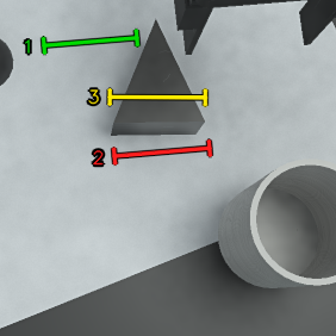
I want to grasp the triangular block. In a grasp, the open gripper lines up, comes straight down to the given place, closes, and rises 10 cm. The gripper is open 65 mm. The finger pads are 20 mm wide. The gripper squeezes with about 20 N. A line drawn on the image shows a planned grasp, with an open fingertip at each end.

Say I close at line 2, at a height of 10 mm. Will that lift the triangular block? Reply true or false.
false
